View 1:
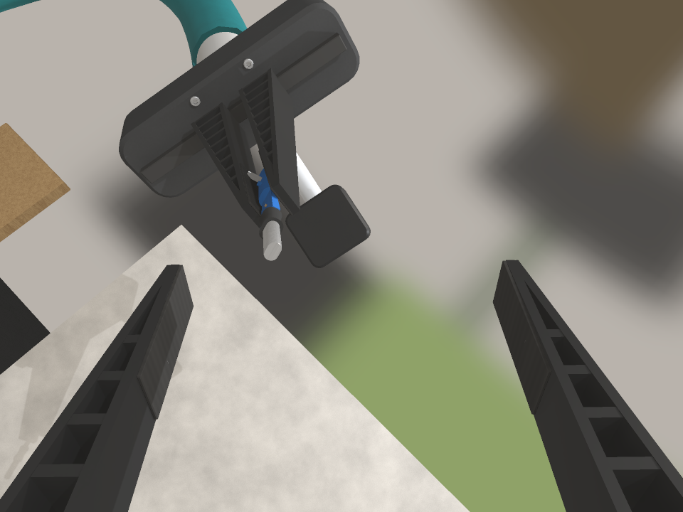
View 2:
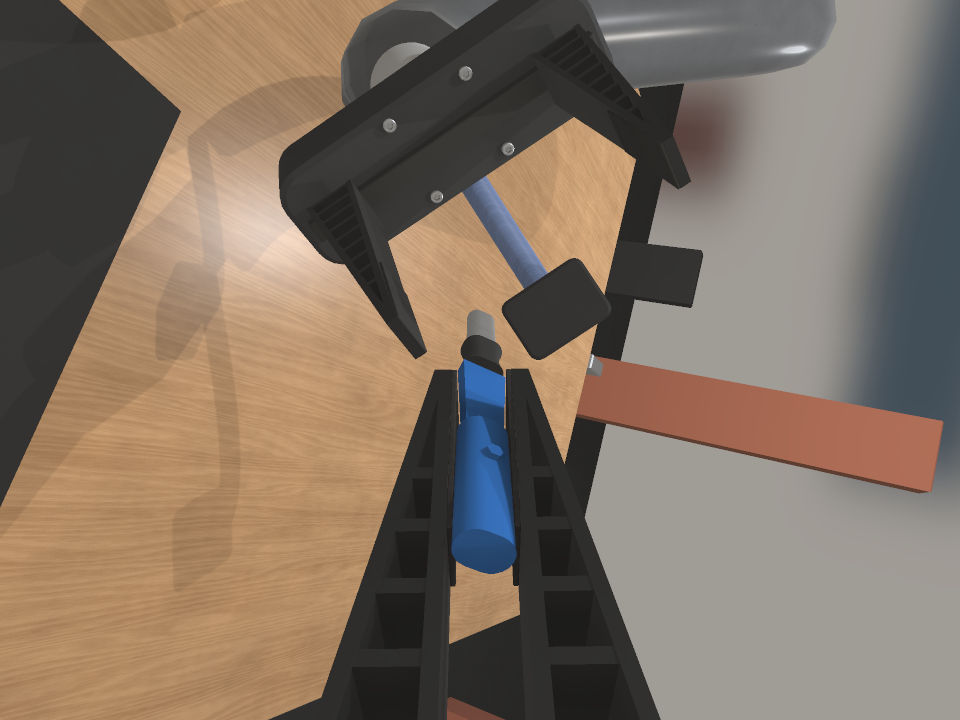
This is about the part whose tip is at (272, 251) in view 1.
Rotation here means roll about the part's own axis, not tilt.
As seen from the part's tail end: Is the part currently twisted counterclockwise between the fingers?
no
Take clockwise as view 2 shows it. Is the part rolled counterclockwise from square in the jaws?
no
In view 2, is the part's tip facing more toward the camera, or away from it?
away
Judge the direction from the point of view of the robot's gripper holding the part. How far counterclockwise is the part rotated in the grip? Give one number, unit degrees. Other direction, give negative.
-27.0
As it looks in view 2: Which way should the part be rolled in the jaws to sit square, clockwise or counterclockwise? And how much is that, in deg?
counterclockwise, 27.0°
